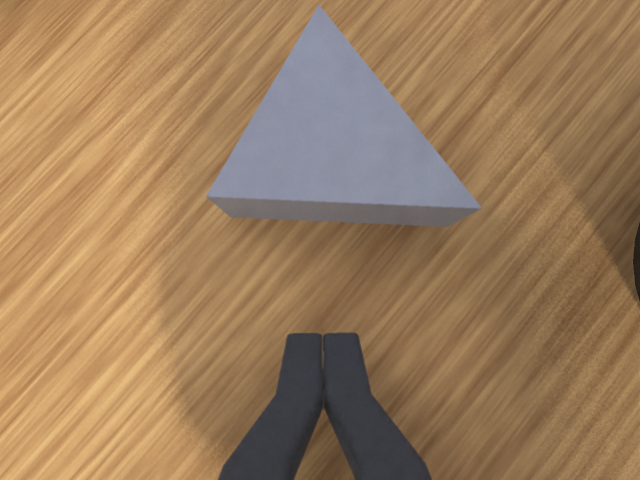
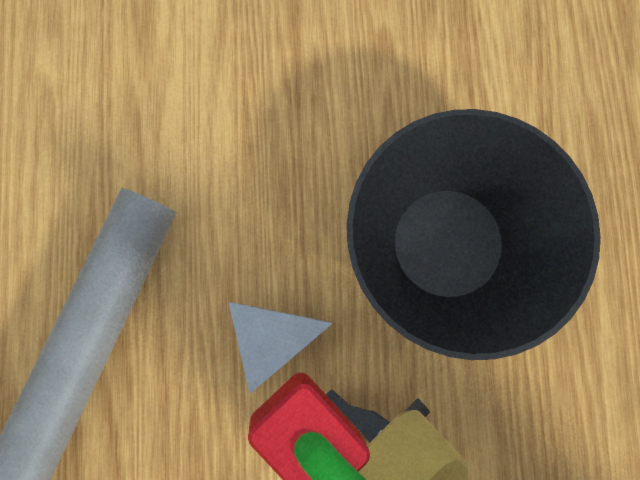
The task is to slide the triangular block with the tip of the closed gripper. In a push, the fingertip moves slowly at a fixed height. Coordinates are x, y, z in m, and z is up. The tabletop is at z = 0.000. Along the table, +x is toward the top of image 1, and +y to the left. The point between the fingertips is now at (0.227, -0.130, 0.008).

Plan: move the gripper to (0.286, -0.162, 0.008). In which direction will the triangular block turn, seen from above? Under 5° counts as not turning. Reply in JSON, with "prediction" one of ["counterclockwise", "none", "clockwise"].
{"prediction": "counterclockwise"}

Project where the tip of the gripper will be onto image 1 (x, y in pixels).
(431, 138)

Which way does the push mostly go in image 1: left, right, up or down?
up

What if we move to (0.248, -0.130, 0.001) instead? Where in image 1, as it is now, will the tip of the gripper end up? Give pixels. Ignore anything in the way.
(322, 271)

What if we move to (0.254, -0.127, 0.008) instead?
(311, 247)
